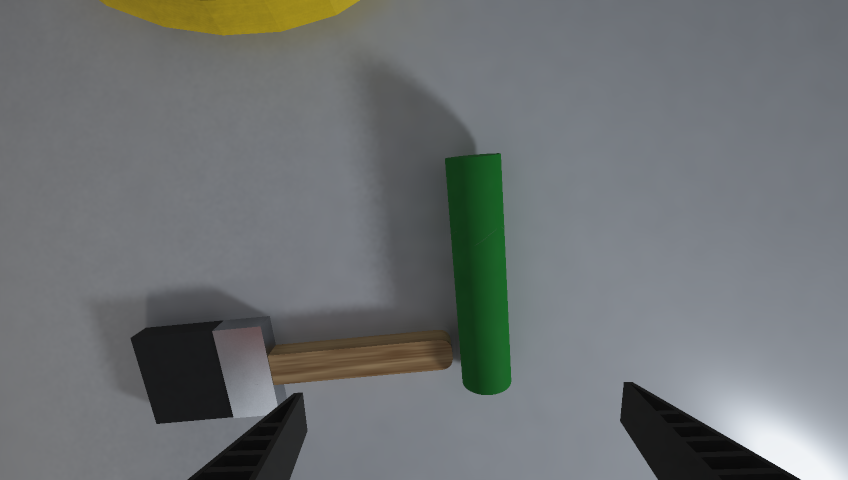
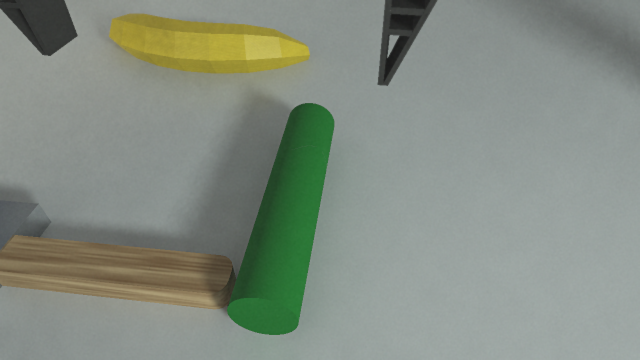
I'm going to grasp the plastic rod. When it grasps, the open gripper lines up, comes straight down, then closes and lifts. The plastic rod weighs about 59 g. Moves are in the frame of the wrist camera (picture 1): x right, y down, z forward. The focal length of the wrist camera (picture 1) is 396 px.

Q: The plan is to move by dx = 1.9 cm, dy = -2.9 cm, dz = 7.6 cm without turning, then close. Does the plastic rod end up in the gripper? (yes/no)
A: yes

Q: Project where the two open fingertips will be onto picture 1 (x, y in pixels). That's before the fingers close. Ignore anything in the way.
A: (384, 293) and (584, 286)

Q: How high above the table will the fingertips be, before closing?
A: 1.1 cm
